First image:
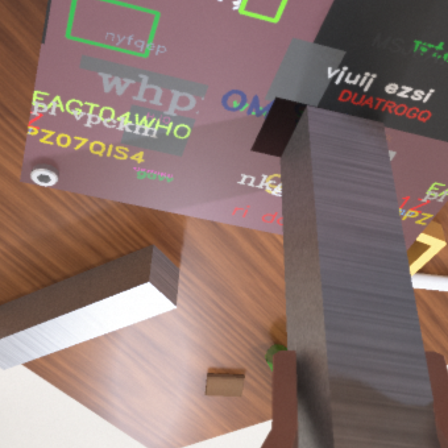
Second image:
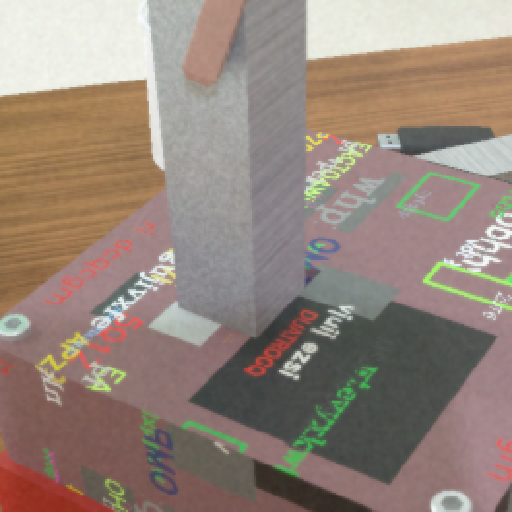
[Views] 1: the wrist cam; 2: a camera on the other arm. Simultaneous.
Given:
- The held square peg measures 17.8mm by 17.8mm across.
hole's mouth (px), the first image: (301, 133)
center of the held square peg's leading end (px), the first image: (330, 141)
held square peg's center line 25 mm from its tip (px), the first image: (340, 232)
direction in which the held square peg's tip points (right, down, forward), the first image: [-0.02, -0.69, 0.72]
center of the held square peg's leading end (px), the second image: (242, 297)
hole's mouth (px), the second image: (259, 281)
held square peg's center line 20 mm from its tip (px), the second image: (238, 210)
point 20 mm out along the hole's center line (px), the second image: (254, 193)
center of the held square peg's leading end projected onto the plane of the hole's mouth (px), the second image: (242, 299)
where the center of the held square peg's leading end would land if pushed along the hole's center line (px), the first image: (330, 139)

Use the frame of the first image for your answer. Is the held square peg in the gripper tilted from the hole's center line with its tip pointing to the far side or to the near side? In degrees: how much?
1° to the far side

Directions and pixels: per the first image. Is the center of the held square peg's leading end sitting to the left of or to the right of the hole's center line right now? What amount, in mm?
6.4 mm right

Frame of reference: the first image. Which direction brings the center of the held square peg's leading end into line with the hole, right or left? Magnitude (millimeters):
6.4 mm left

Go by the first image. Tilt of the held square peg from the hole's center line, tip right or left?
left

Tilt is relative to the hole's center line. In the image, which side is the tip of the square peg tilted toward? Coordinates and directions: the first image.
Left

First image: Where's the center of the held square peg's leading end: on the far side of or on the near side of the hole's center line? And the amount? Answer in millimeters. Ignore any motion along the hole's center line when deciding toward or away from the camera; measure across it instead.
2.3 mm to the far side

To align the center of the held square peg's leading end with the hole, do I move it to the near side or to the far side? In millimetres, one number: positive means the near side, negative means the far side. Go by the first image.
+2.3

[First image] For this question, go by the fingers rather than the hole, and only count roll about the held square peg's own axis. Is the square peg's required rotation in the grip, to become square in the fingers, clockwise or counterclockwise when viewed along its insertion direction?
Counterclockwise

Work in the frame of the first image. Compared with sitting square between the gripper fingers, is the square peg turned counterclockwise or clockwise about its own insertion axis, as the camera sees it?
Clockwise

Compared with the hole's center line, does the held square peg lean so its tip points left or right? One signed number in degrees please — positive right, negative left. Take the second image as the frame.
-1
